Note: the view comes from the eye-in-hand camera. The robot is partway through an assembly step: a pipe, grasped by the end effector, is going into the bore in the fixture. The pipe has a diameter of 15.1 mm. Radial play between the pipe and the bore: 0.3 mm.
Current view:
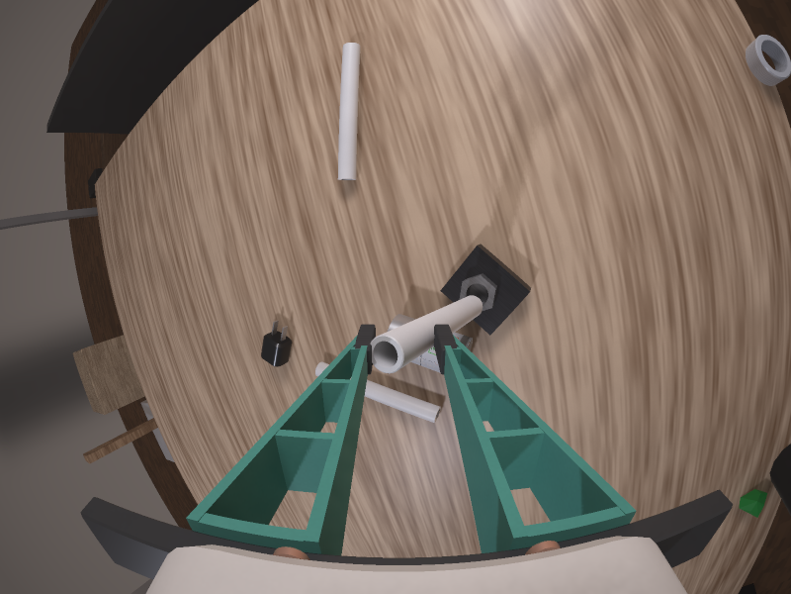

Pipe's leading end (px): (472, 306)
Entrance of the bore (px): (477, 294)
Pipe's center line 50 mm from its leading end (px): (448, 319)
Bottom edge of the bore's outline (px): (476, 305)
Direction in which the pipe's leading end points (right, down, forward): [0.45, -0.12, 0.88]
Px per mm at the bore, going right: 1.4
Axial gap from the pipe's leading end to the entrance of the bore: 4.7 mm
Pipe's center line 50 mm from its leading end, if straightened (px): (453, 327)
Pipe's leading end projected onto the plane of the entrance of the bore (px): (473, 304)
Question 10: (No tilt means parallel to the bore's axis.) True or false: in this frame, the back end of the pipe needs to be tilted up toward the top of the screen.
False
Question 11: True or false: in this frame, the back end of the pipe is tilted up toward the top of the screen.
True
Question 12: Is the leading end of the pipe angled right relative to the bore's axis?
Yes
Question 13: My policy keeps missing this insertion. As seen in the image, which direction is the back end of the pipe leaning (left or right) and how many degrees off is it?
Left, 3 degrees
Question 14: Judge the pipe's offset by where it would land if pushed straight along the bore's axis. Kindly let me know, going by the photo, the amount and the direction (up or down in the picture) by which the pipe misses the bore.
Down, 7.4 mm
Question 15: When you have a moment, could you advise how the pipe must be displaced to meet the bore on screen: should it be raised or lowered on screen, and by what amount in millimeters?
Raised, 7.4 mm
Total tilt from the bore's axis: 6°
